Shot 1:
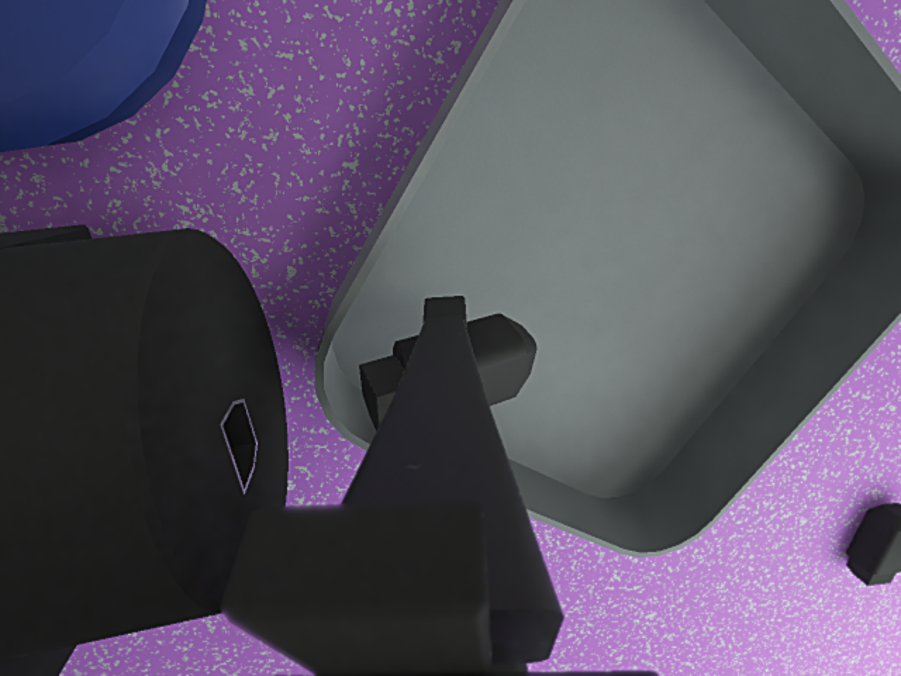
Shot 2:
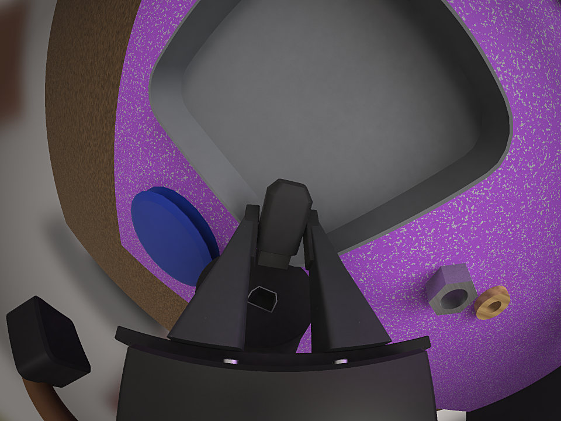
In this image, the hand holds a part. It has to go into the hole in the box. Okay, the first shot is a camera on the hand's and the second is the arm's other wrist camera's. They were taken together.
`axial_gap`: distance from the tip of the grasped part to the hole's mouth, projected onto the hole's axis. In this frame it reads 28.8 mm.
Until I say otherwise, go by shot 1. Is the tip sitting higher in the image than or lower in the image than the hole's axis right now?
higher

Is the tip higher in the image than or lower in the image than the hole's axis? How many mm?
4.5 mm higher

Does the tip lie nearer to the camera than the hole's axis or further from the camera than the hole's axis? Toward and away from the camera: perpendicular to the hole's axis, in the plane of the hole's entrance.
further

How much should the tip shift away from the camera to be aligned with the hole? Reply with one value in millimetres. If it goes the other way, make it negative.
-5.4

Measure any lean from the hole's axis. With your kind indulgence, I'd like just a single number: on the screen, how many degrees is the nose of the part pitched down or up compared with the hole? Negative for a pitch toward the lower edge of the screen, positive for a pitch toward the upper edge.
-8.5°

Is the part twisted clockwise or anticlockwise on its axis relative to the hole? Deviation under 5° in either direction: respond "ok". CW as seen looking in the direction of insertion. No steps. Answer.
anticlockwise

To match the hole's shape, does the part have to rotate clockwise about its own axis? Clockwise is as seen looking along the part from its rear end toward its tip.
yes

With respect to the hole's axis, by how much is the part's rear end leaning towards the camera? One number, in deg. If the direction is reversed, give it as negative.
-12.7

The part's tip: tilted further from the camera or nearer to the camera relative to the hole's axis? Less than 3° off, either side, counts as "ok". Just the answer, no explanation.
nearer
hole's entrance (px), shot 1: (242, 439)
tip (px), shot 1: (368, 399)
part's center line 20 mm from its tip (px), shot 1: (441, 376)
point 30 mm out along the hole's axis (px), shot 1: (374, 417)
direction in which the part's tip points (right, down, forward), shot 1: [-0.90, 0.25, -0.36]
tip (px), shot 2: (271, 260)
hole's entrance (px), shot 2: (263, 298)
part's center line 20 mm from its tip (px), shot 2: (280, 229)
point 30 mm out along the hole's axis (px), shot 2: (269, 268)
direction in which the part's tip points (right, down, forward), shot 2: [-0.24, 0.93, 0.30]
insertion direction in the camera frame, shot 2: [-0.17, 0.83, 0.53]
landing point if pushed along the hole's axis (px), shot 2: (265, 289)
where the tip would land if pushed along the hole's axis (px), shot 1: (248, 419)

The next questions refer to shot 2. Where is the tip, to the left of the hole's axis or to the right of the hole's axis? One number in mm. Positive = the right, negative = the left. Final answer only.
0.5

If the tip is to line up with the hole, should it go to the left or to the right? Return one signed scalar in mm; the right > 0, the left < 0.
-0.5
